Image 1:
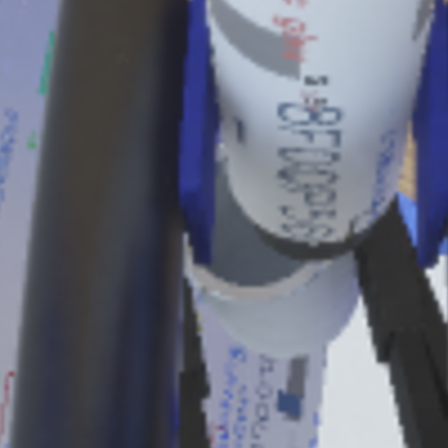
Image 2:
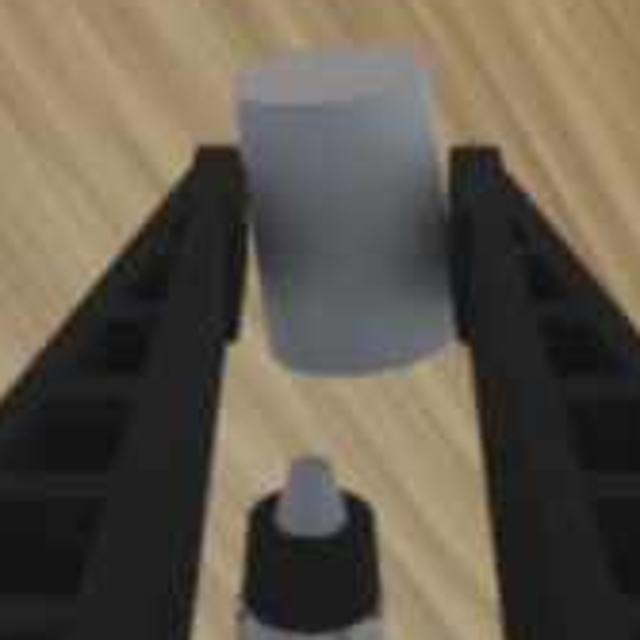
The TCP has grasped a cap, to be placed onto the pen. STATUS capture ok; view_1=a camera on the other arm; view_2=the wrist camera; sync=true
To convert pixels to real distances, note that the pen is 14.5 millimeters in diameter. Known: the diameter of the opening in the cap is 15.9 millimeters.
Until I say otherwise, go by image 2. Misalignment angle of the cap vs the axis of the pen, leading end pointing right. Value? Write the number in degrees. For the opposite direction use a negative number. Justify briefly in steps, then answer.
Leading end at (362, 335)
20 mm back along its center line: (338, 149)
If it were straight, that would be at (363, 148)
The difference has a component of 24.1 px left
At about 10.03 px/mm, that's 24.1 / 10.03 = 2.4 mm
Its tail end leans asin(2.4 / 20) = 7° that way, so its leading end points right
Answer: 7

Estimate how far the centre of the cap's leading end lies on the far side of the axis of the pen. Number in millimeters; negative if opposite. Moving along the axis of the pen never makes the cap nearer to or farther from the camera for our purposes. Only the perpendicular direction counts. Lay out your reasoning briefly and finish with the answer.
Image 2: leading end at (362, 335), pen at (310, 466)
Image 1: leading end at (254, 217), pen at (312, 218)
Let g be the gap along the axis, d the offset away from image 2's camera, and s the offset to the right in image 2
s ≈ 5.3 mm
In image 2 it looks 12.8 mm out along the axis: 0.88 g + 0.48 d - 0.01 s = 12.8
In image 1 it looks 0.1 mm out along the axis: 0.35 g - 0.91 d + 0.21 s = 0.1
Solving: g = 11.6 mm, d = 5.6 mm
Answer: 5.6

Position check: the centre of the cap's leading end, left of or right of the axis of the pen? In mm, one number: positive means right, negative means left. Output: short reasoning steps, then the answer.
Leading end at (362, 335), pen at (310, 466)
Gap along the axis ≈ 11.6 mm
Pushed straight on, it lands at (362, 439)
Its miss has a component of 51.4 px right
Scale that way ≈ 9.78 px/mm
Offset = 51.4 / 9.78 = 5.3 mm
Answer: 5.3
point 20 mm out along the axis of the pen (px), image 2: (310, 280)
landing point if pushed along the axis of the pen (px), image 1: (251, 177)
